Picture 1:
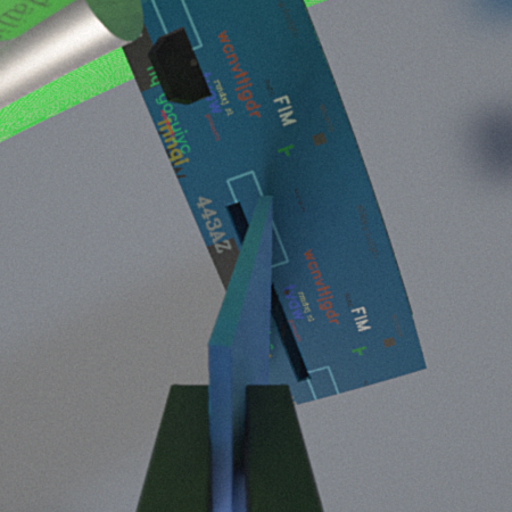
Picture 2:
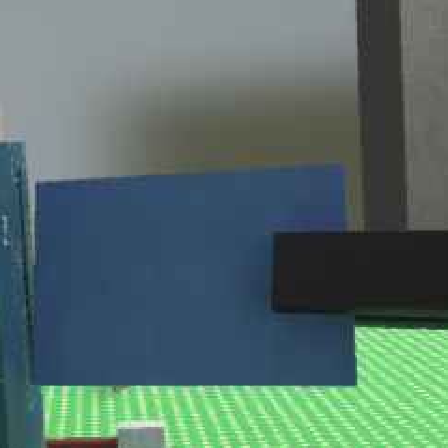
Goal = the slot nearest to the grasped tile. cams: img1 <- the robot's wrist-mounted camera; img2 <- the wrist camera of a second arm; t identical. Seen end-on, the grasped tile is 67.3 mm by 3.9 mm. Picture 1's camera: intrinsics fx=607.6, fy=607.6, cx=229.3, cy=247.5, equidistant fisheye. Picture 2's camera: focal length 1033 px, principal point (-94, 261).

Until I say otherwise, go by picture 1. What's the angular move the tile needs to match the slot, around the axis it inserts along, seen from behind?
22 degrees counterclockwise

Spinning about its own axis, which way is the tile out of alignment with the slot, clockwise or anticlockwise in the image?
It's out clockwise.

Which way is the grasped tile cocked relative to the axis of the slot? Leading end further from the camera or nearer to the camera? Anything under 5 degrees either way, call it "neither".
neither

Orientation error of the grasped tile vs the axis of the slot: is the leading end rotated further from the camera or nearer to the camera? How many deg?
1 degree further

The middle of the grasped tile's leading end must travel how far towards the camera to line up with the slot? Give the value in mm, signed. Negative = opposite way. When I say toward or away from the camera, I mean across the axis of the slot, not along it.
-1.2

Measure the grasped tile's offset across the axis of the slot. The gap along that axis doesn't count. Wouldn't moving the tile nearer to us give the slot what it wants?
No
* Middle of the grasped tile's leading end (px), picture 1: (264, 295)
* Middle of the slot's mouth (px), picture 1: (270, 296)
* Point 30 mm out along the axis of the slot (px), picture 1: (262, 341)
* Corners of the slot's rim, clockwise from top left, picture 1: (226, 206), (239, 201), (310, 377), (298, 380)
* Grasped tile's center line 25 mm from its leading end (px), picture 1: (257, 331)
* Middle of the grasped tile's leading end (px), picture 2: (34, 282)
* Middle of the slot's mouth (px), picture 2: (26, 276)
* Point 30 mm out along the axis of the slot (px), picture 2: (119, 272)
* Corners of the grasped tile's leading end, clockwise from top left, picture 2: (35, 182), (37, 185), (34, 386), (31, 384)
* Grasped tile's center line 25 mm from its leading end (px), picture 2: (112, 279)
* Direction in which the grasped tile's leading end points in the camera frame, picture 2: [-0.95, 0.04, 0.32]
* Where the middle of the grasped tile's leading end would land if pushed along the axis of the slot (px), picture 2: (27, 282)
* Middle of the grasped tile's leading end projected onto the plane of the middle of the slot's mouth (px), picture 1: (265, 292)
